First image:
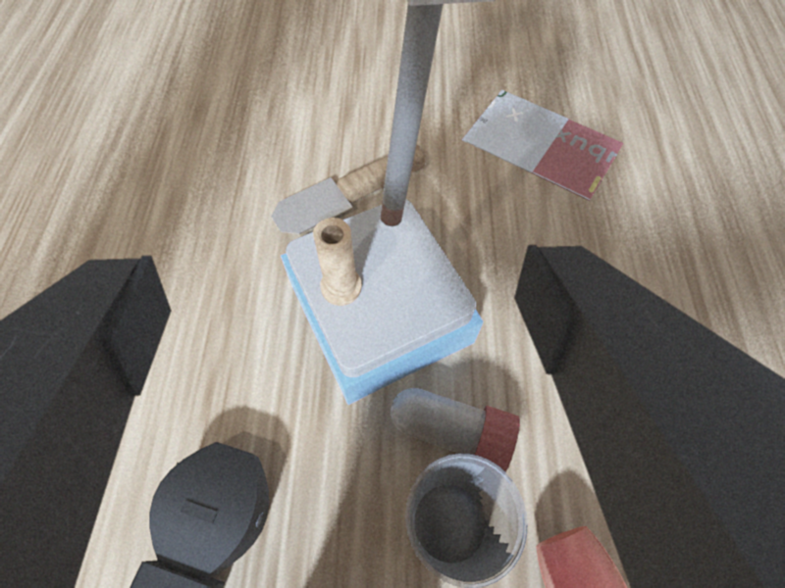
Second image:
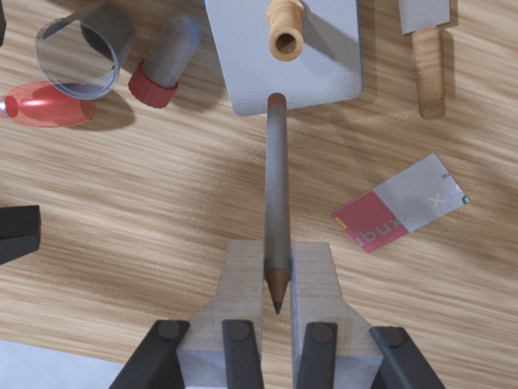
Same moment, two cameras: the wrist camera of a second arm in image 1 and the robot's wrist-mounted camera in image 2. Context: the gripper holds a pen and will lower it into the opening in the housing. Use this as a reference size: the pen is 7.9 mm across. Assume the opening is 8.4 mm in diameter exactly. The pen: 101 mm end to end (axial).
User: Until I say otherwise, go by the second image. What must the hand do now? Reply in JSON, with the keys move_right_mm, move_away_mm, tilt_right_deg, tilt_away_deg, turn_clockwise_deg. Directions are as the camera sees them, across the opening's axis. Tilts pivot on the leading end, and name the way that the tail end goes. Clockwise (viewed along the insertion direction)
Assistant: {"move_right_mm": 3.7, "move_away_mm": -21.2, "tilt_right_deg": -1, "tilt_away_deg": -6, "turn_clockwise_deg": 0}
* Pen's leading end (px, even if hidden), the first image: (390, 219)
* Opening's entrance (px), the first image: (332, 233)
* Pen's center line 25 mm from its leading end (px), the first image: (398, 170)
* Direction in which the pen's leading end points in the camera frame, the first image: [-0.10, 0.50, 0.86]
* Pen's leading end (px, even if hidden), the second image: (276, 99)
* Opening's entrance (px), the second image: (286, 44)
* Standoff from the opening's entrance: 4.9 mm
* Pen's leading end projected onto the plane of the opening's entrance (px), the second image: (276, 94)
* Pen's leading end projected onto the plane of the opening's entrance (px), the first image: (390, 227)

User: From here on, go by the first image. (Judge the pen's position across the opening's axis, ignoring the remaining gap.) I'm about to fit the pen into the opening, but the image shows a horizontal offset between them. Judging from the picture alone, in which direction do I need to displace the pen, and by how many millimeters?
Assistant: Left, 21.5 mm.
